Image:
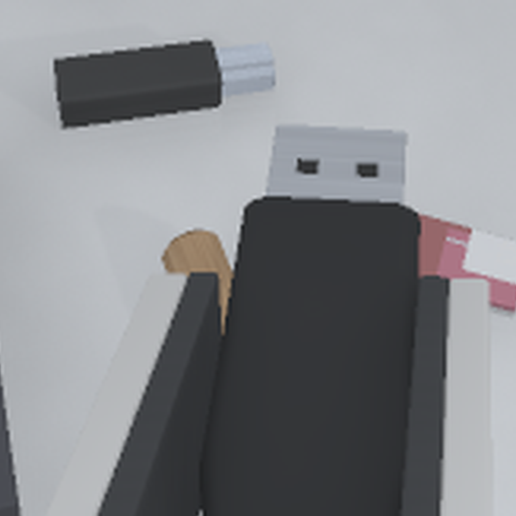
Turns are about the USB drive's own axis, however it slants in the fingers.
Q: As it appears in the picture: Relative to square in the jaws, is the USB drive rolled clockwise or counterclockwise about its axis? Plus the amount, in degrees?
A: Clockwise, 4 deg
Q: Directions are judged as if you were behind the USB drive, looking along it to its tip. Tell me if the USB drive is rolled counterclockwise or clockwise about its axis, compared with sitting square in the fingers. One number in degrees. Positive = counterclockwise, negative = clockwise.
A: -4
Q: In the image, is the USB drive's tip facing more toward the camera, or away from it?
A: Away
